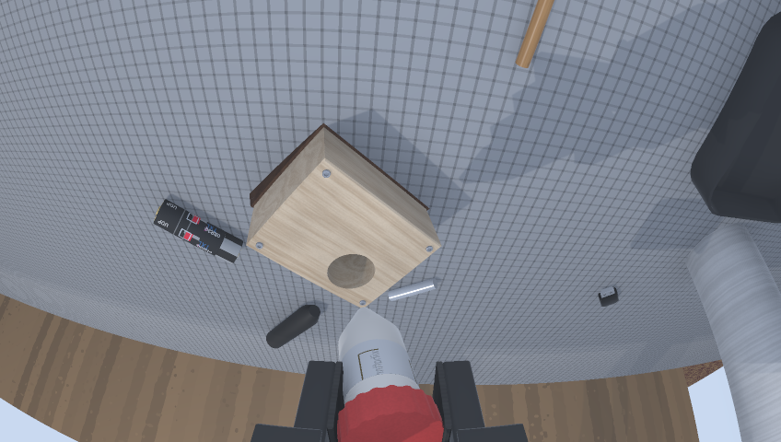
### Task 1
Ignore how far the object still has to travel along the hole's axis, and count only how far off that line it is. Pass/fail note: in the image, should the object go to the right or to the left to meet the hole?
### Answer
To the left
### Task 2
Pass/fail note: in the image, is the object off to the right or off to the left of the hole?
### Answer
Off to the right
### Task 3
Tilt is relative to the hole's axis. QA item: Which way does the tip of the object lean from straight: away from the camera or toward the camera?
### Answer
The tip leans 17° away from the camera.
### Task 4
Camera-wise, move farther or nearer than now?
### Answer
Farther
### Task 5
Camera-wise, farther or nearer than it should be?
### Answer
Nearer
